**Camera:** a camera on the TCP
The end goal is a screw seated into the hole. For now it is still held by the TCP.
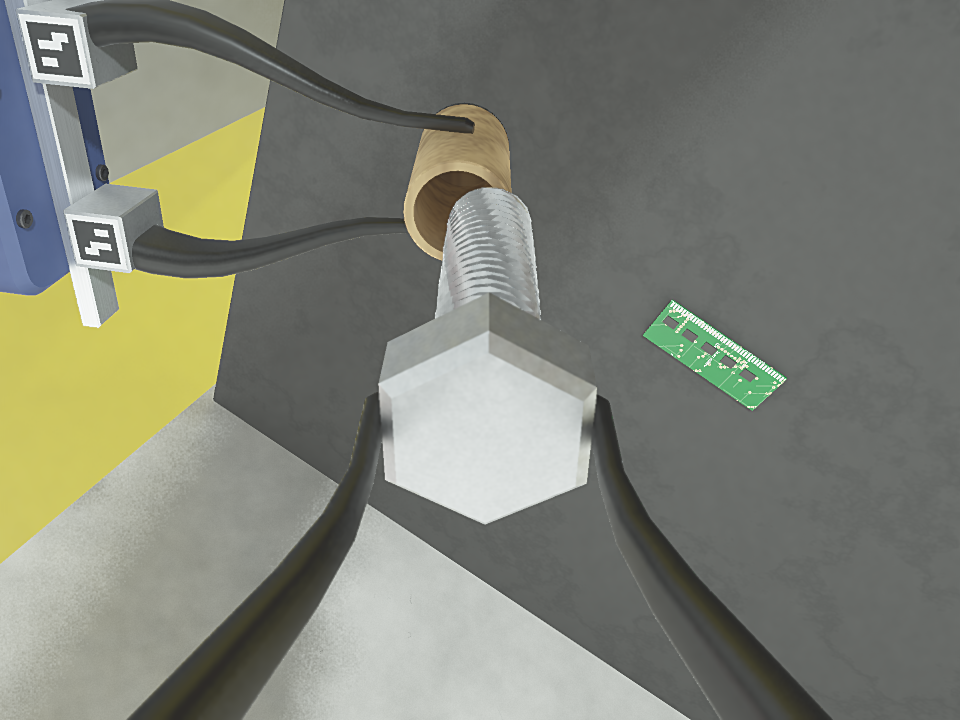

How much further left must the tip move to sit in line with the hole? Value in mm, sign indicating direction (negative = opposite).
7.5
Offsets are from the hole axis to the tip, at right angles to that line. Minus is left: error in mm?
7.5 mm
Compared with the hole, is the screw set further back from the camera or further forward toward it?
Further back
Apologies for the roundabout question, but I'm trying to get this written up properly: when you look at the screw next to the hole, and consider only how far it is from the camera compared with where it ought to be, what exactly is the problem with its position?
It's too far from the camera
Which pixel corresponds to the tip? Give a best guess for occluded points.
(489,225)
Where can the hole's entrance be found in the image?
(458,214)
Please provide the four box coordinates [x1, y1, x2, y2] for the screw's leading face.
[450, 188, 527, 260]
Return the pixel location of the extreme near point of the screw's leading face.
(491,188)
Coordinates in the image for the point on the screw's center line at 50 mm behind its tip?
(487,333)
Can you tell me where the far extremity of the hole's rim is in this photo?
(456,255)
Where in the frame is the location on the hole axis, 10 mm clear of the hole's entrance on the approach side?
(456,231)
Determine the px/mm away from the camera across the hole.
4.0
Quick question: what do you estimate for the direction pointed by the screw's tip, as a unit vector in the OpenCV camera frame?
[0.01, -0.53, 0.85]
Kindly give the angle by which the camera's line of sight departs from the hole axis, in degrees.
22 degrees
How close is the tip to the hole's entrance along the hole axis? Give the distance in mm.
2.1 mm
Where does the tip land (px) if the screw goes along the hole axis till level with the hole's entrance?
(489,222)
